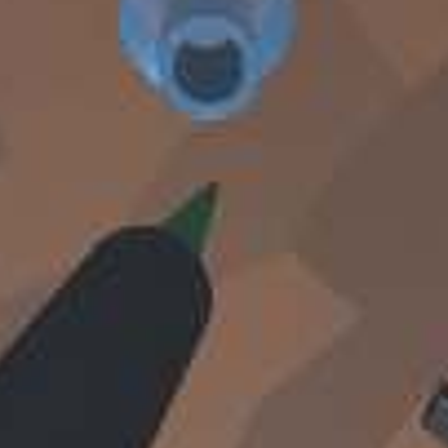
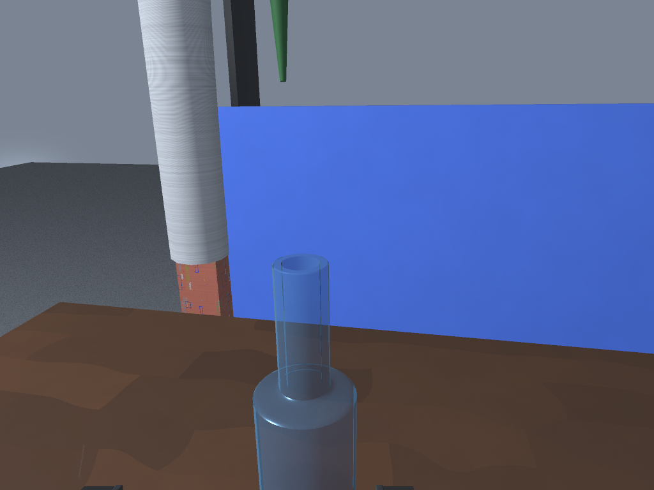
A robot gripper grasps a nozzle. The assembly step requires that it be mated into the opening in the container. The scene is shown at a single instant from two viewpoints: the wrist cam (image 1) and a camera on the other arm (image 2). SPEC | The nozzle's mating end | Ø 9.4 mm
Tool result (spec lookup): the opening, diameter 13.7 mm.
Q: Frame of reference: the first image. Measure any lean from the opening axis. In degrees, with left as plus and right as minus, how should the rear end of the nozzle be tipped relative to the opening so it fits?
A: -9°

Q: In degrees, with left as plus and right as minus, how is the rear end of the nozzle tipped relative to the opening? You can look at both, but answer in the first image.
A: +9°

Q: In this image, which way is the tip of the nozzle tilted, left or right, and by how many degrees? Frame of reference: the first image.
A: Right, 9 degrees

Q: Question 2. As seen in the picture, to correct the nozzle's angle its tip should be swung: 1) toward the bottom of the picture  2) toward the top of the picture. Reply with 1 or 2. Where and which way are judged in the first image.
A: 2

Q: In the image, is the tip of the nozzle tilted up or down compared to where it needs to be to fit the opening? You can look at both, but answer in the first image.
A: down

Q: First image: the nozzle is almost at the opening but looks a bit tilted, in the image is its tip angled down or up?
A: its tip is angled down.

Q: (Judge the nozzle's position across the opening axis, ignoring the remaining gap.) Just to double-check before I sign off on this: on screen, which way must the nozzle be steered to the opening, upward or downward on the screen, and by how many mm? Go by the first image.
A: Upward, 4 mm

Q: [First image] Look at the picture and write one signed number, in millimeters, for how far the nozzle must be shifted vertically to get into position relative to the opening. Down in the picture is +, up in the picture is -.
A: -4 mm

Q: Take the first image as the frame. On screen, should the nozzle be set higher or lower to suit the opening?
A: higher
